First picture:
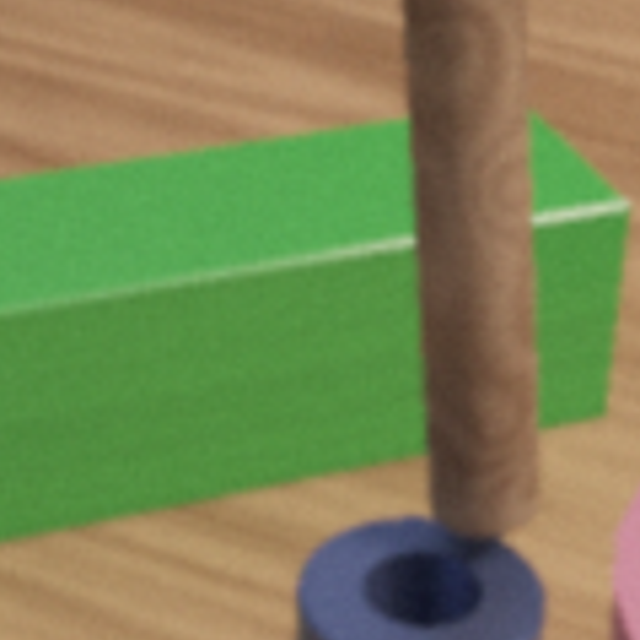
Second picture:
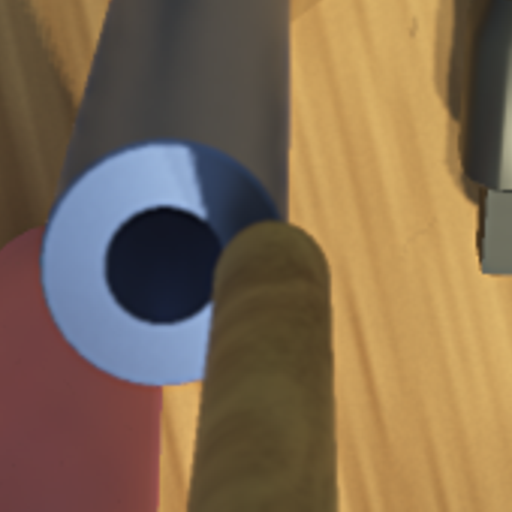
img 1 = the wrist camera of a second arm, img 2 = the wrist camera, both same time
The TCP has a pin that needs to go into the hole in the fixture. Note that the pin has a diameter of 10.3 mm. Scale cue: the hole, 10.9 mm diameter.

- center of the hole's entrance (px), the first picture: (422, 589)
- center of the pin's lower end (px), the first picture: (485, 515)
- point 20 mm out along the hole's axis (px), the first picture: (436, 401)
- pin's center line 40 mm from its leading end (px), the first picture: (468, 108)
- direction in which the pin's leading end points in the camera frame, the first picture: [0.06, 0.89, 0.45]
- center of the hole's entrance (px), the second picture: (164, 265)
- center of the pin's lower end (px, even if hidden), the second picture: (273, 276)
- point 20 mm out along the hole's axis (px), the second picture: (140, 433)
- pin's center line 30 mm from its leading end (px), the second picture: (263, 503)
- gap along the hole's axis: 2.5 mm
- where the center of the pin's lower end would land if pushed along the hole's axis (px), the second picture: (273, 258)
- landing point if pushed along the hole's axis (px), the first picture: (483, 537)
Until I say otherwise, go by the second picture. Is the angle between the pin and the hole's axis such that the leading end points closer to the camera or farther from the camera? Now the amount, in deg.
farther, 8 degrees
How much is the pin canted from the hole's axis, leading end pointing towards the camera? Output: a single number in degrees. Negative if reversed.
-8
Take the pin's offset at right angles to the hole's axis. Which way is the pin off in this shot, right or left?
It's off to the right.
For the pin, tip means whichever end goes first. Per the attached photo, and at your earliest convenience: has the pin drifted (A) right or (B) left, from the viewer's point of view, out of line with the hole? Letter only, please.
A
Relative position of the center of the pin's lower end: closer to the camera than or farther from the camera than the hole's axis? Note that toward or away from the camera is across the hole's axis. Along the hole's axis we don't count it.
closer
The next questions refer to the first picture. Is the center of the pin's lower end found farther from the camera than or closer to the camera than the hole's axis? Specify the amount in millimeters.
farther, 8.4 mm
